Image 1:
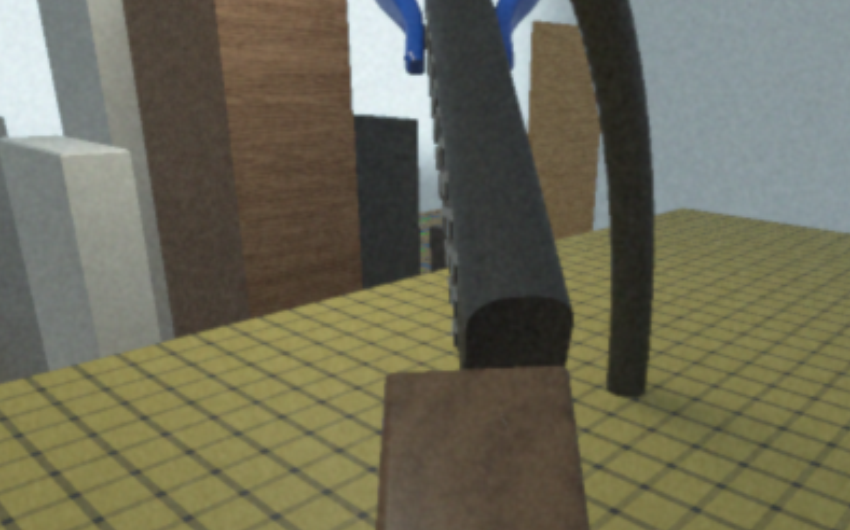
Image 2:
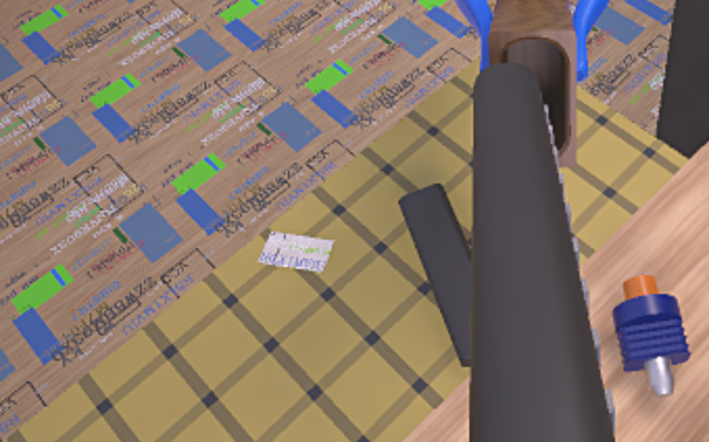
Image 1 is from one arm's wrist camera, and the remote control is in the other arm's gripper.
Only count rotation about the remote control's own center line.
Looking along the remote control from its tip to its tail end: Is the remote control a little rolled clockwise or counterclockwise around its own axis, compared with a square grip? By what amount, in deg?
clockwise, 2.5°
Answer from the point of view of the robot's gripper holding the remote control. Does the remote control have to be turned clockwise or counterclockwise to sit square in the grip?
clockwise
